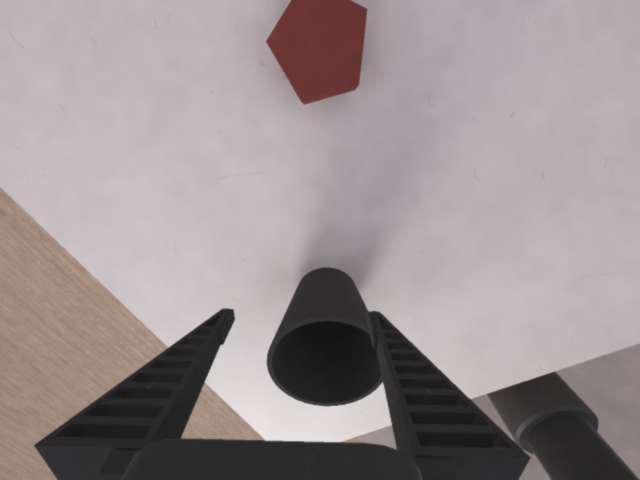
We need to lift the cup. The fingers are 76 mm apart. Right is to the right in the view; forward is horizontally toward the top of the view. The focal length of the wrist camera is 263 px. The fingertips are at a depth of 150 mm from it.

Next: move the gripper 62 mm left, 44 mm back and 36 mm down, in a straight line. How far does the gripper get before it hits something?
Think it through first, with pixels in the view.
Path of the gripper's tip: [300, 315] to [225, 328]
Height above the table: 92 mm to 56 mm
After 21 mm, a finger hits the cup at [342, 318].
Answer: About 21 mm
